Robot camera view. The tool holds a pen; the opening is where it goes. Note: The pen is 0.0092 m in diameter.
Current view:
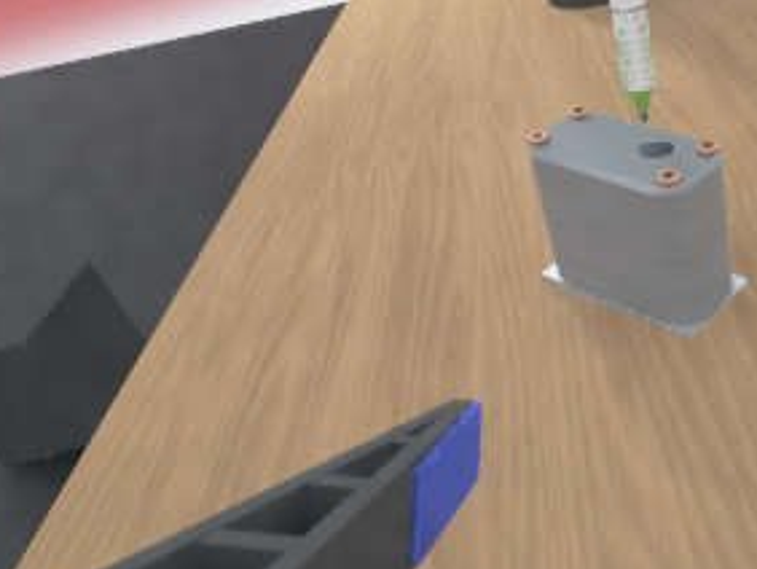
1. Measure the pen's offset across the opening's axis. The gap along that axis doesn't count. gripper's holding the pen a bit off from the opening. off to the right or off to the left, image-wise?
to the left

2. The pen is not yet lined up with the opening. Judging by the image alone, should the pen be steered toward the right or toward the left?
Toward the right

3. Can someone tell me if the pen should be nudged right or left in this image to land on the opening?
It should be nudged right.

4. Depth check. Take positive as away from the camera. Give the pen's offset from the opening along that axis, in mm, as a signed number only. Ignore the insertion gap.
+8.7

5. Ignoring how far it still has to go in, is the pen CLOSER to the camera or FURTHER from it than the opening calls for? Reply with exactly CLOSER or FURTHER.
FURTHER
